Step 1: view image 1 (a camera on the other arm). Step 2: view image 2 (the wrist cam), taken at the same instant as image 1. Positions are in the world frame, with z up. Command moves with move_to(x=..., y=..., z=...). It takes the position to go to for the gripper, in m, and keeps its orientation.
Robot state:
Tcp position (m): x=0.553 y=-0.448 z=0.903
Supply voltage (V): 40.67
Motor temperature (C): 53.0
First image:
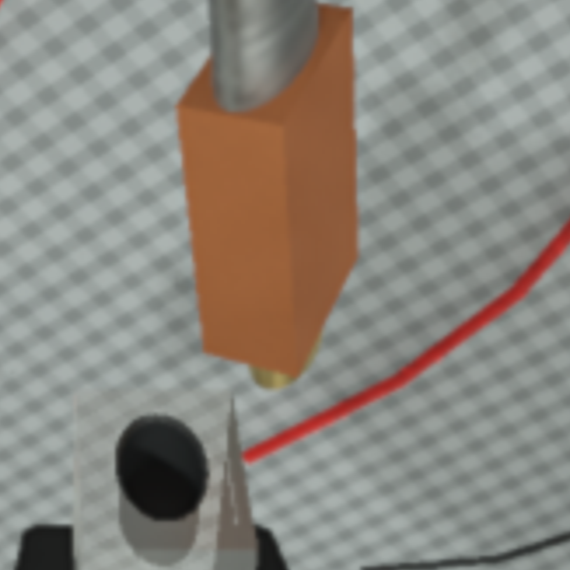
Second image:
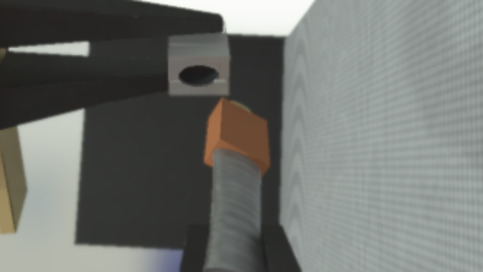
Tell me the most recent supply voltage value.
40.67 V

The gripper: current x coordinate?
0.553 m
